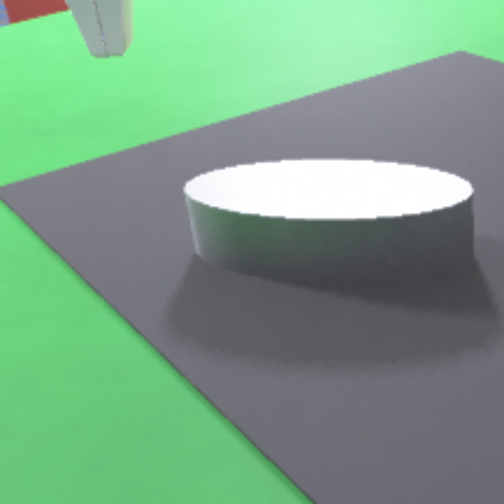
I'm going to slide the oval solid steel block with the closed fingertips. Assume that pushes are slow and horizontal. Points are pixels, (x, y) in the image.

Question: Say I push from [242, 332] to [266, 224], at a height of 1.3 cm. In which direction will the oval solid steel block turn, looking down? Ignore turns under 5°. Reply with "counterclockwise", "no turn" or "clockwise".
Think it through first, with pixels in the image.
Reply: In the image, it goes mostly up.
The center of mass is at [329, 218].
The push's line passes left of the center of mass.
Pushing up, left of the center of mass, turns it clockwise.
Answer: clockwise
